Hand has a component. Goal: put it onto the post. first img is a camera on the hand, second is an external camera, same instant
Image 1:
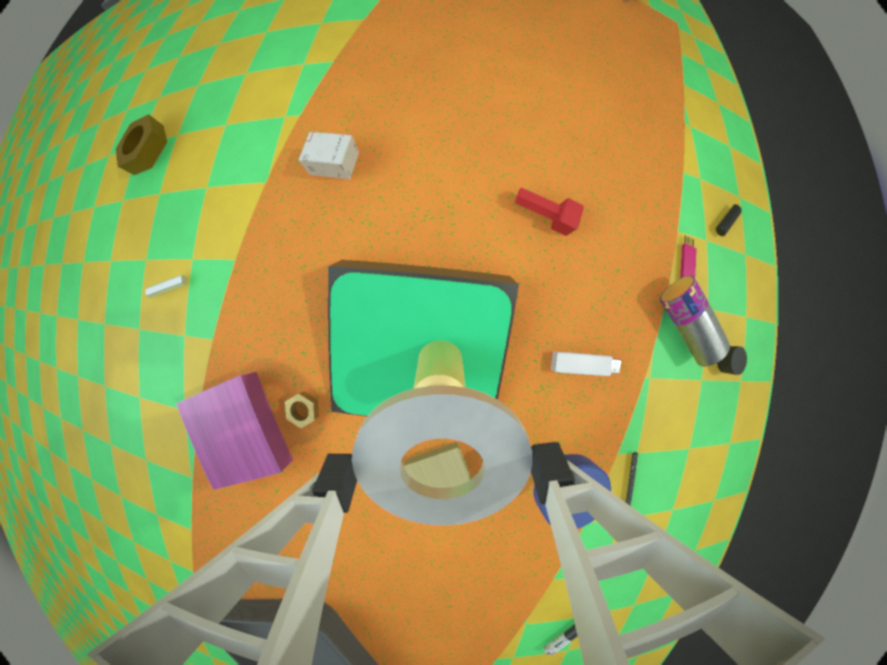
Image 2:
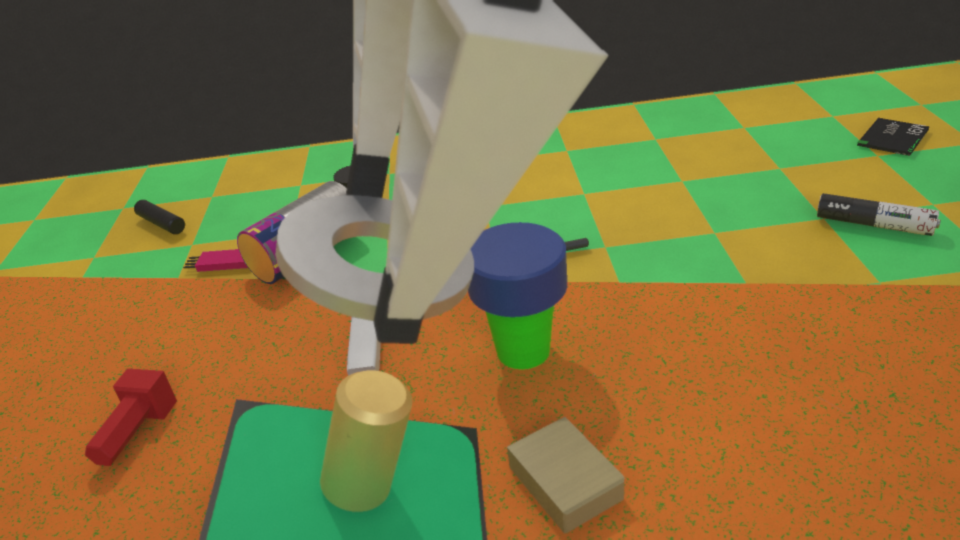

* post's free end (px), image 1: (439, 401)
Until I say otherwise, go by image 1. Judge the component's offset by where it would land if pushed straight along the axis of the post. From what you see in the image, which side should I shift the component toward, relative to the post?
The left
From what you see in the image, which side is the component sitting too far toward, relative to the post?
The right
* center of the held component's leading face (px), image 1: (442, 460)
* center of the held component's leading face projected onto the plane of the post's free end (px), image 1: (442, 385)
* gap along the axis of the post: 39.4 mm
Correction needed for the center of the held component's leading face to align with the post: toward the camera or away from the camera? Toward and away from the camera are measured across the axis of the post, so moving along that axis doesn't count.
away
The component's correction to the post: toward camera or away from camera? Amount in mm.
Away from camera, 6.5 mm.
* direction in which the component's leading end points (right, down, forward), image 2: [-0.23, 0.81, 0.54]
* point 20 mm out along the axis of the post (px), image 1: (438, 434)
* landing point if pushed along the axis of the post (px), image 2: (350, 386)
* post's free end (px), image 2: (376, 391)
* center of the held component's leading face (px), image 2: (375, 261)
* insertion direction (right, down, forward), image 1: [0.00, -0.34, 0.94]
